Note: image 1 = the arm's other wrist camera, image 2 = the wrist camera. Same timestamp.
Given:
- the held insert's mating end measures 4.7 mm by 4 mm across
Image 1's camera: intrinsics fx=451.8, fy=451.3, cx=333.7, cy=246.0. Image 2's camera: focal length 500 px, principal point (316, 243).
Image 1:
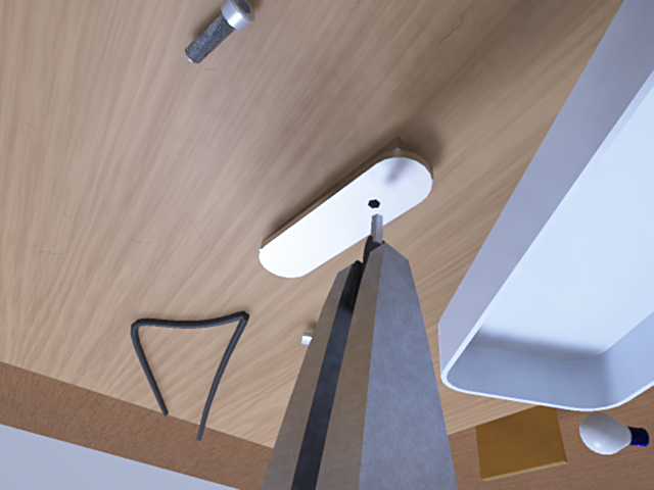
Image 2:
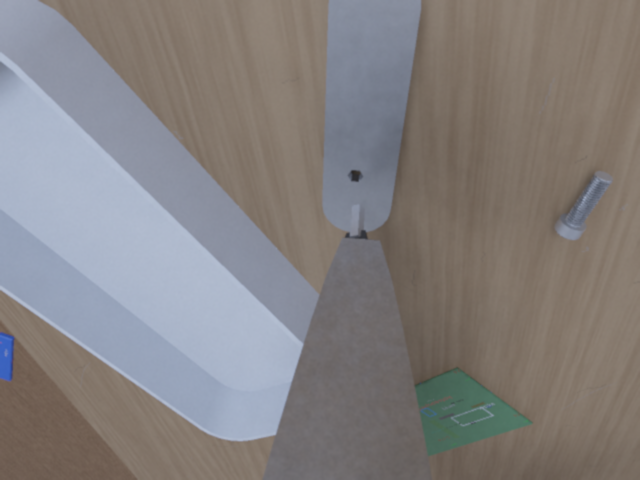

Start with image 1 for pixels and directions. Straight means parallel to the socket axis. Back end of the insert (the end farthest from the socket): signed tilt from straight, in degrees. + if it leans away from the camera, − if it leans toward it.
-3.0°

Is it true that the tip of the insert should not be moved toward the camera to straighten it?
No

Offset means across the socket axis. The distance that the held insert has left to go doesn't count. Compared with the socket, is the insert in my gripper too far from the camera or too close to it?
It's too close to the camera.

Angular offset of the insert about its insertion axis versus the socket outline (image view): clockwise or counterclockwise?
counterclockwise

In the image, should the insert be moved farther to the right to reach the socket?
No

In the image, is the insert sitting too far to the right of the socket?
Yes
